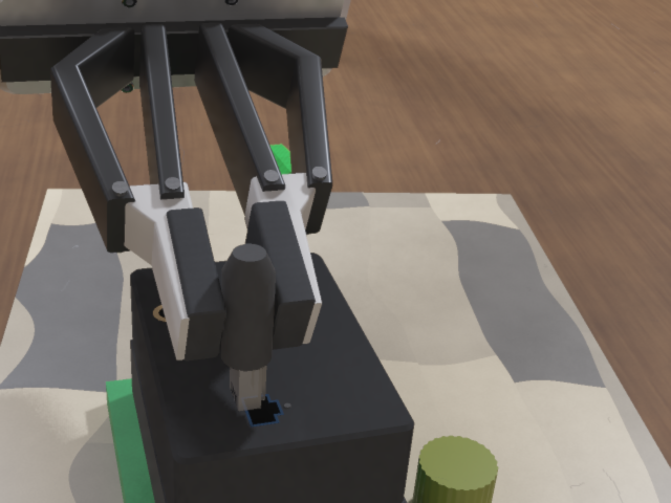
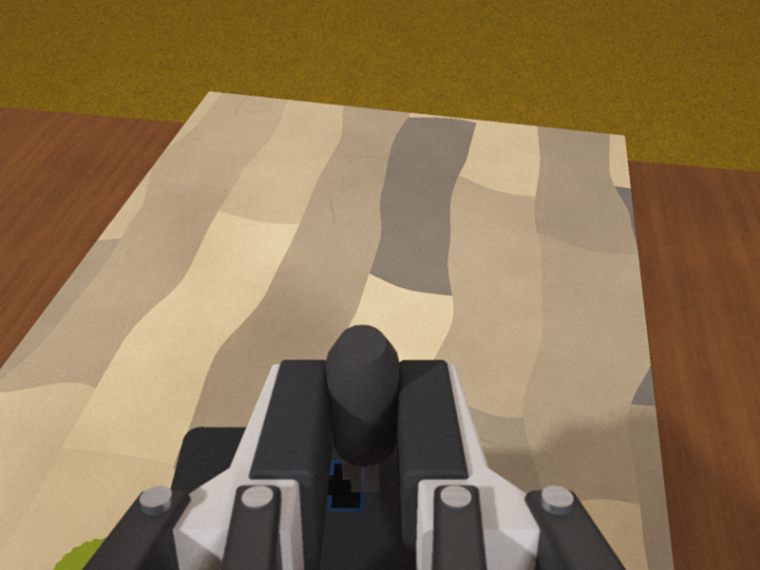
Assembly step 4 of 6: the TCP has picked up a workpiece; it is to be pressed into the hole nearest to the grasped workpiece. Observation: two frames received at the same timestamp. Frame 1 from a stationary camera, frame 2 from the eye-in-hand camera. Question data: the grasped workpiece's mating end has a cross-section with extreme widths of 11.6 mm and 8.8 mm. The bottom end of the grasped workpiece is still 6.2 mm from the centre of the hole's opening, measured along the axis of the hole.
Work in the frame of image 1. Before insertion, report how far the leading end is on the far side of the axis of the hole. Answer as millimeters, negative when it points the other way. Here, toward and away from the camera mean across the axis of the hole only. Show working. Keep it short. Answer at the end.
Image 1: leading end at (244, 397), hole at (259, 410)
Image 2: leading end at (365, 470), hole at (346, 485)
Let g be the gap along the axis, d the offset away from image 1's camera, and s the offset to the right in image 1
s ≈ -4.5 mm
In image 1 it looks 3.5 mm out along the axis: 0.77 g + 0.64 d + 0.01 s = 3.5
In image 2 it looks 3.0 mm out along the axis: 0.45 g - 0.83 d + 0.33 s = 3.0
Solving: g = 6.3 mm, d = -2.0 mm
=> -2.0

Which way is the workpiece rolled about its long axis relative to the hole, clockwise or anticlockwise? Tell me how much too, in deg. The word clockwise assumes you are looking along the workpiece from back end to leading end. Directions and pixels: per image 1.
Anticlockwise, 1 degree

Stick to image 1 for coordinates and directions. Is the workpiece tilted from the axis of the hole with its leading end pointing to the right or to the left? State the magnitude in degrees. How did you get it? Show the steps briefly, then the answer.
Leading end at (244, 397)
30 mm back along its center line: (247, 312)
If it were straight, that would be at (247, 312)
The difference has a component of 0.0 px to the left
At about 3.61 px/mm, that's 0.0 / 3.61 = 0.0 mm
Its back end leans asin(0.0 / 30) = 0° that way
=> 0 degrees

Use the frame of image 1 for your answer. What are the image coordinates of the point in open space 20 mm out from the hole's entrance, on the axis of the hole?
(262, 356)

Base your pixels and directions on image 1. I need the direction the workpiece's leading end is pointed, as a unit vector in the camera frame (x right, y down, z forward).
[-0.07, 0.86, 0.50]

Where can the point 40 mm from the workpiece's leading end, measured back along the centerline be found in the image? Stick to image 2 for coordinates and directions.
(362, 373)

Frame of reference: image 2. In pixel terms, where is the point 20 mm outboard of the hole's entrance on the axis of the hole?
(343, 444)

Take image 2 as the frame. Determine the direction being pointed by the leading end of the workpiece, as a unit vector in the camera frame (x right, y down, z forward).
[0.00, 0.69, 0.72]

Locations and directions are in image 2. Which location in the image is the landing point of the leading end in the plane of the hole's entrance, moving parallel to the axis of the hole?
(366, 482)

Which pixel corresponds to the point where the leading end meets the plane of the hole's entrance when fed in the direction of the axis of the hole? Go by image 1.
(244, 414)

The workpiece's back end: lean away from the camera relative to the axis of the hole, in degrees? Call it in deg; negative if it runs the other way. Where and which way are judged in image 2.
0
